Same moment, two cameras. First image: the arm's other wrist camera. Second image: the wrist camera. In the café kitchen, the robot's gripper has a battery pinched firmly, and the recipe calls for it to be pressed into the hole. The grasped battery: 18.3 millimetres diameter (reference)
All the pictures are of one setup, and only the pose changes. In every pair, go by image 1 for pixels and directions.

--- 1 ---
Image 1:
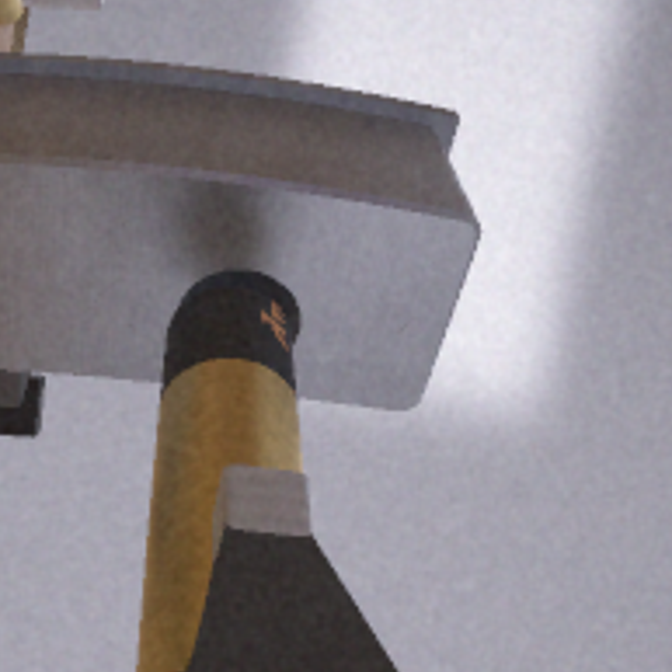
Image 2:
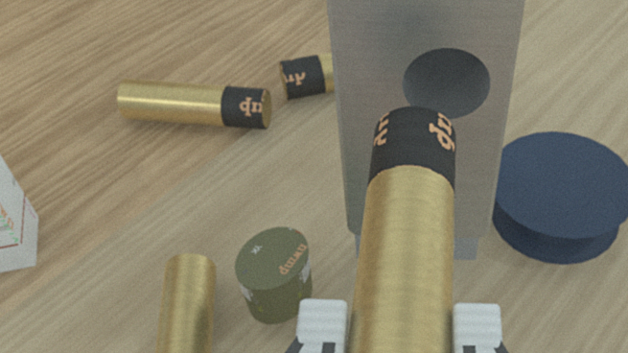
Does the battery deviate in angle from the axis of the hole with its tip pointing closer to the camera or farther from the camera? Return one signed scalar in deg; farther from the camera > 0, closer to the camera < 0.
2
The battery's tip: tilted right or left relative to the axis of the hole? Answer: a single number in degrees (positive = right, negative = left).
0
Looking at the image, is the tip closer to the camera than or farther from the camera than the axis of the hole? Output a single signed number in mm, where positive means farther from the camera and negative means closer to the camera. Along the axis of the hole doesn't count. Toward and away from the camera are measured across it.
-7.4
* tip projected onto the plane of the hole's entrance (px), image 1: (229, 284)

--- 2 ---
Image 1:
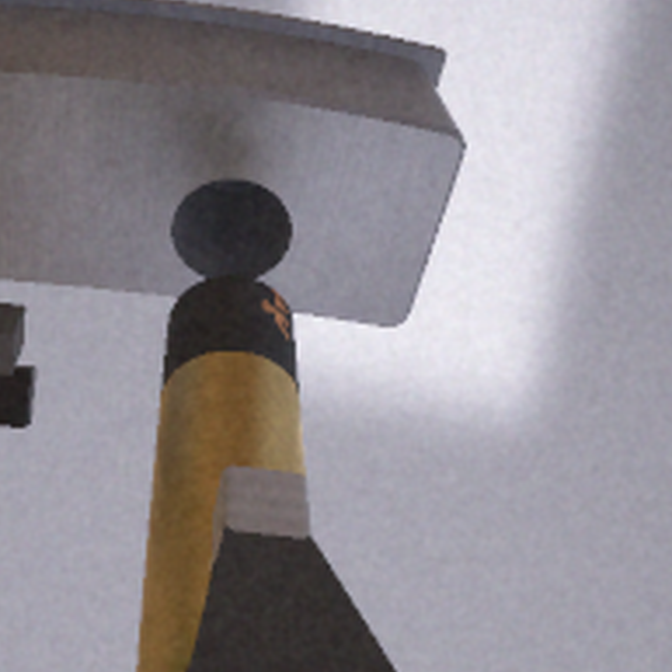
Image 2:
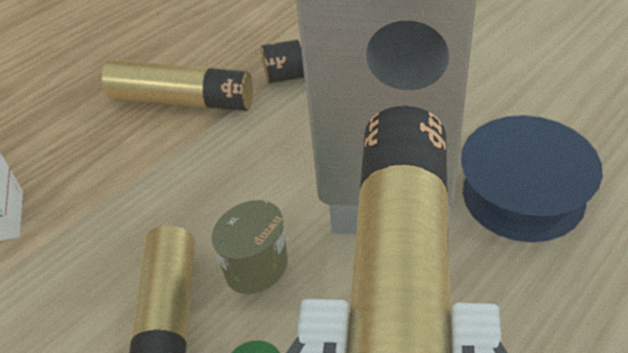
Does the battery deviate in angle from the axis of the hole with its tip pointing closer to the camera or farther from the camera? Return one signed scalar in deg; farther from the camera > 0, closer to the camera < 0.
0
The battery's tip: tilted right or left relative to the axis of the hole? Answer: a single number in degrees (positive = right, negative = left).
0
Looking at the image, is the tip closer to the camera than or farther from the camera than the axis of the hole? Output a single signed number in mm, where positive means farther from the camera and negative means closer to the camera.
0.0
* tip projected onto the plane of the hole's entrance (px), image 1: (231, 232)

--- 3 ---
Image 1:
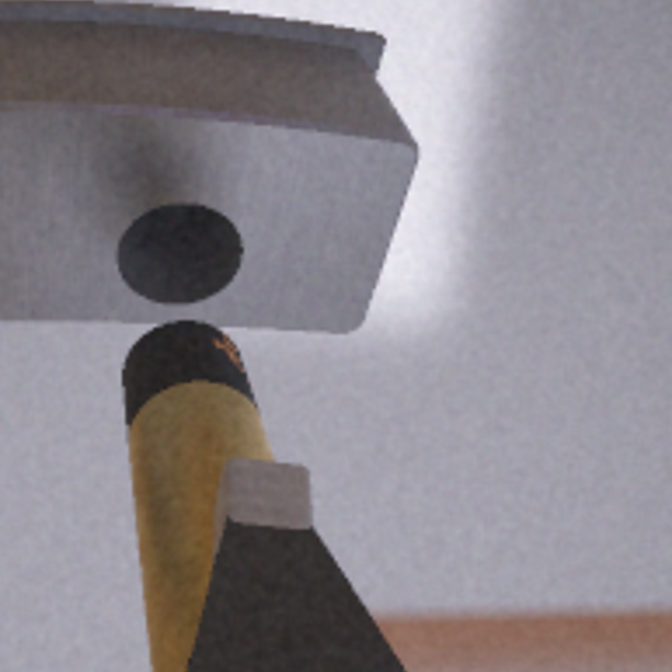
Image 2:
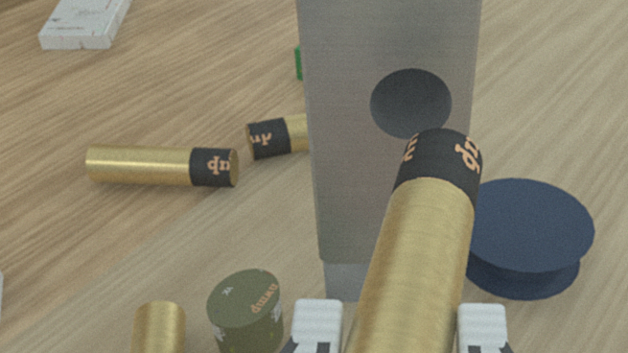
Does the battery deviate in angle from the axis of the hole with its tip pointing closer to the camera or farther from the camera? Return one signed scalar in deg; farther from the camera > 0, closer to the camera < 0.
12
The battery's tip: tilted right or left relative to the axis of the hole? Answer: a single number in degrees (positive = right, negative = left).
-2
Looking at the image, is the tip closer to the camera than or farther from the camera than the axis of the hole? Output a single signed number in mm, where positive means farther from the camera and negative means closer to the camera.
6.0
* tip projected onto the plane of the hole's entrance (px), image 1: (172, 286)

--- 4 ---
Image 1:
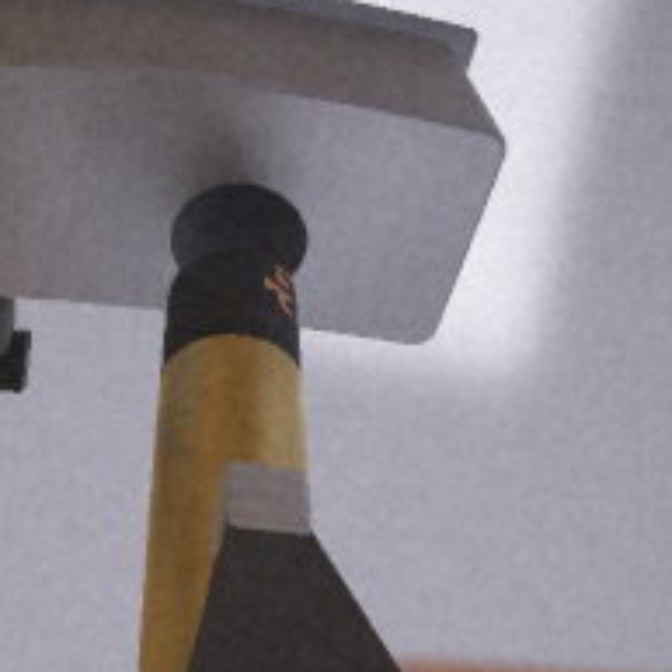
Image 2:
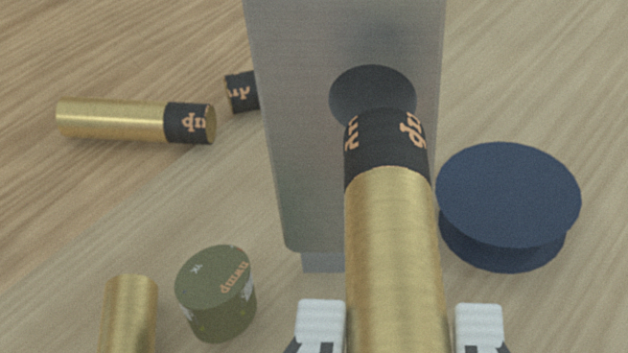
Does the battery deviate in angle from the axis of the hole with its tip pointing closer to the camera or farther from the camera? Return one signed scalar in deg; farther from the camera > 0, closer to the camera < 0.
-2
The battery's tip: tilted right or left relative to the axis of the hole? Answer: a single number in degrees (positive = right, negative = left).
0
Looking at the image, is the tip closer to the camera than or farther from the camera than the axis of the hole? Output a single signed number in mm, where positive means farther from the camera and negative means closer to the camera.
2.4
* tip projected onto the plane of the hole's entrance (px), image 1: (231, 255)

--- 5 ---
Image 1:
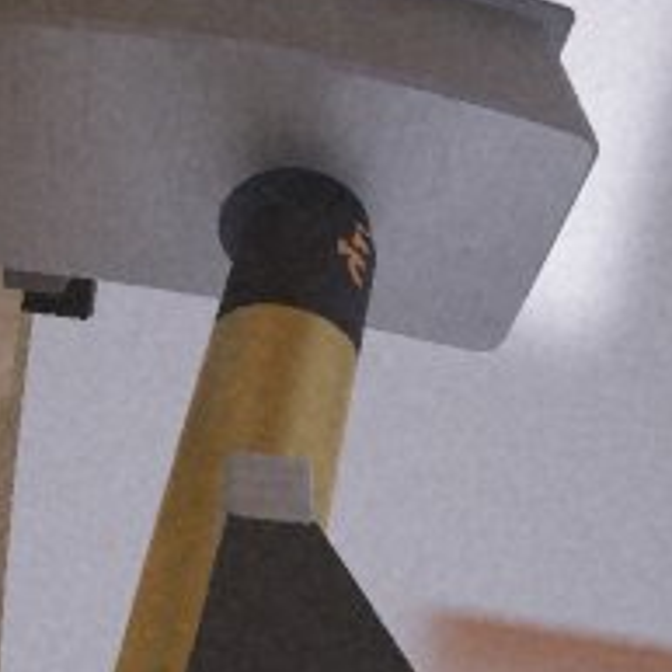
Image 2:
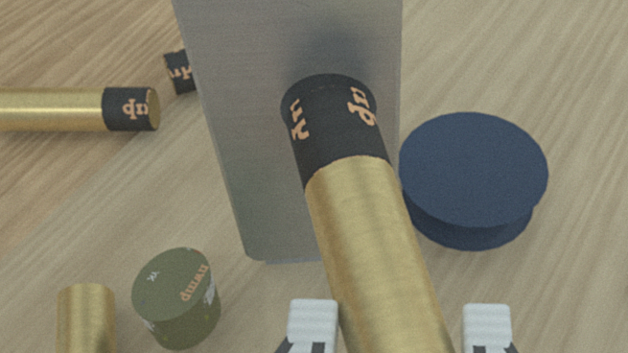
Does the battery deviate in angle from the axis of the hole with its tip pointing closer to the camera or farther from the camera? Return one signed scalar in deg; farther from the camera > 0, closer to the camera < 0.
-9
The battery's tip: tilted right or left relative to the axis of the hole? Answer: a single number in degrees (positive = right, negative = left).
7
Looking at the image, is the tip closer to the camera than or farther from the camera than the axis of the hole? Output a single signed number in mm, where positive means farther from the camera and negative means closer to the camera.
0.2
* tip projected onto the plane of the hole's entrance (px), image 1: (309, 233)
